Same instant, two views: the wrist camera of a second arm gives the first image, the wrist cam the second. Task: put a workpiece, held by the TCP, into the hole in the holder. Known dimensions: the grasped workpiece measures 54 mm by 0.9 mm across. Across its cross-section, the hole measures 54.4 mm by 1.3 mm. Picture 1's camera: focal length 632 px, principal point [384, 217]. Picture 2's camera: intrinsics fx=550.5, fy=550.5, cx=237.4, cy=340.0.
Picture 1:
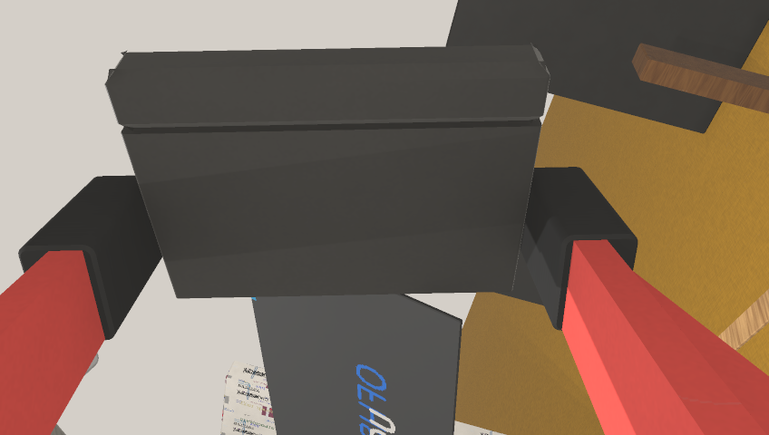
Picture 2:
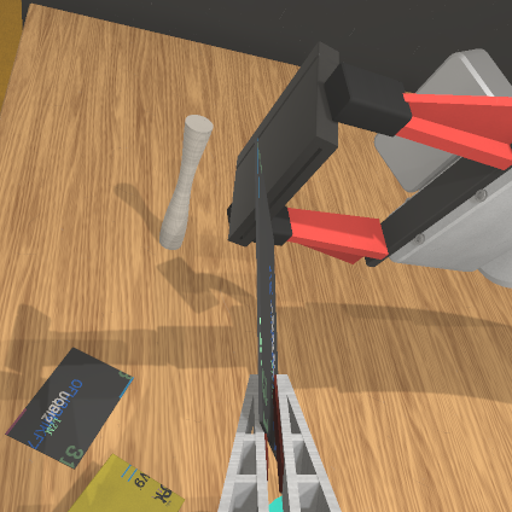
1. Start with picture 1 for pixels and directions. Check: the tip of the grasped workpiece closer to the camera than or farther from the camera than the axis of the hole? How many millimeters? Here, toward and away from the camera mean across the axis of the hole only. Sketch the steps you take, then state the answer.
Picture 1: tip at [338, 266], hole at [345, 278]
Picture 2: tip at [265, 195], hole at [276, 199]
Let g be the gap along the axis, d the offset away from picture 1's camera, and s the offset to the right in picture 1
s ≈ -1.0 mm
In picture 1 it looks -2.5 mm out along the axis: 0.69 g - 0.72 d = -2.5
In picture 2 it looks -3.7 mm across the axis (right is positive): -0.84 d - 0.54 s = -3.7
Solving: g = 1.6 mm, d = 5.0 mm
=> Farther, 5.0 mm

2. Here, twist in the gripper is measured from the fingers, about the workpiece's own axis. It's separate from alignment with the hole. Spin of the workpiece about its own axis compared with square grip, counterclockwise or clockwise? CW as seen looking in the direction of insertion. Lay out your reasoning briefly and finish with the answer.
Across its tip, its midline runs from [243, 224] to [454, 317]
Square in the fingers, that would run from [231, 233] to [463, 304]
So it's rolled about 9° counterclockwise
=> Counterclockwise

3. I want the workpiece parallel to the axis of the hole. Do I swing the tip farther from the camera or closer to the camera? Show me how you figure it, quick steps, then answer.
Tip at [338, 266]
50 mm back along its center line: [350, 426]
If it were straight, that would be at [350, 409]
The difference has a component of 17.6 px closer to the camera
At about 3.66 px/mm, that's 17.6 / 3.66 = 4.8 mm
Its tail end leans asin(4.8 / 50) = 6° that way, so its tip points farther from the camera
=> Closer

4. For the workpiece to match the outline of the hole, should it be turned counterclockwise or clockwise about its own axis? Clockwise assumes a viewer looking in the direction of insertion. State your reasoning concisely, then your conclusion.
Across its tip, its midline runs from [243, 224] to [454, 317]
Matched to the hole, that would run from [207, 269] to [470, 263]
So it's rolled about 35° counterclockwise
=> Clockwise

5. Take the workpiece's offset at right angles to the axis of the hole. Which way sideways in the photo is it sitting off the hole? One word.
left

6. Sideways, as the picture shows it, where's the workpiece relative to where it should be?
Too far left
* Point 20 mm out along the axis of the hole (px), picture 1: [350, 345]
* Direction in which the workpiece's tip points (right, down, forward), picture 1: [-0.02, -0.82, -0.58]
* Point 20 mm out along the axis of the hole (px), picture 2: [272, 246]
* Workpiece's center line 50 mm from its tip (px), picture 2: [268, 329]
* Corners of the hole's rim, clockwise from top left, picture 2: [317, 150], [320, 151], [243, 238], [240, 237]
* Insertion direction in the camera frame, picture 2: [0.08, -0.89, 0.44]
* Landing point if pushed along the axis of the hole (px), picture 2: [265, 191]
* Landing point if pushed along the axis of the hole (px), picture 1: [338, 260]

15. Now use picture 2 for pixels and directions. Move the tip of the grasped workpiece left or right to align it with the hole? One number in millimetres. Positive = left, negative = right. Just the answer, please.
-3.8

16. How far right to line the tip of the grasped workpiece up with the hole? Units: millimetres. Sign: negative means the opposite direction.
+3.8

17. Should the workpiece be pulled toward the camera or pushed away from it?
pushed

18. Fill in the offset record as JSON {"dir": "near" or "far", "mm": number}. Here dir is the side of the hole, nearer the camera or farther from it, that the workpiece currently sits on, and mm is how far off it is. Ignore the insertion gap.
{"dir": "near", "mm": 3.6}

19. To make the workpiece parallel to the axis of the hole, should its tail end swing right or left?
Left
